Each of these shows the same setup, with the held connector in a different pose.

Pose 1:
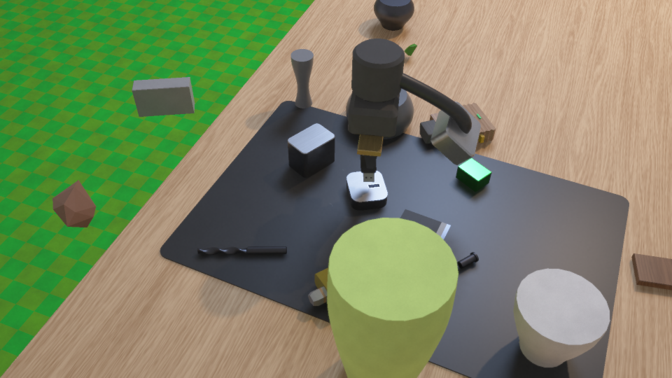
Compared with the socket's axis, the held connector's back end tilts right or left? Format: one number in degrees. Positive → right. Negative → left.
-5.2
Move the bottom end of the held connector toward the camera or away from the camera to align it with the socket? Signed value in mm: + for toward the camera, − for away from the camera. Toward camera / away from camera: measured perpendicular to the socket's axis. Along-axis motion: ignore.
-2
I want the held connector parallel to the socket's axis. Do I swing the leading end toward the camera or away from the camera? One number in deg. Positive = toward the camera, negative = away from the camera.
-13.6
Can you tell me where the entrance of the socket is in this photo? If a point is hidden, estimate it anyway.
(374, 185)

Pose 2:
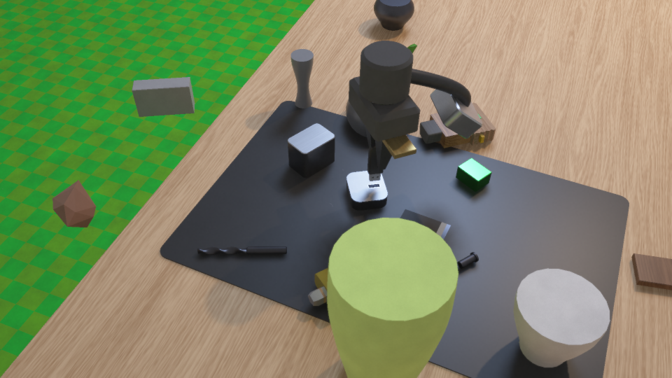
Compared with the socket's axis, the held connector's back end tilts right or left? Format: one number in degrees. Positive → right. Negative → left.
0.0
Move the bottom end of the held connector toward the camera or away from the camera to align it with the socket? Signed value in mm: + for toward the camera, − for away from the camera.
0
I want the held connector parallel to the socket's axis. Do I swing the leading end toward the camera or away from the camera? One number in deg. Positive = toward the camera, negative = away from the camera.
0.0
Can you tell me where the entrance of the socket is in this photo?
(374, 185)
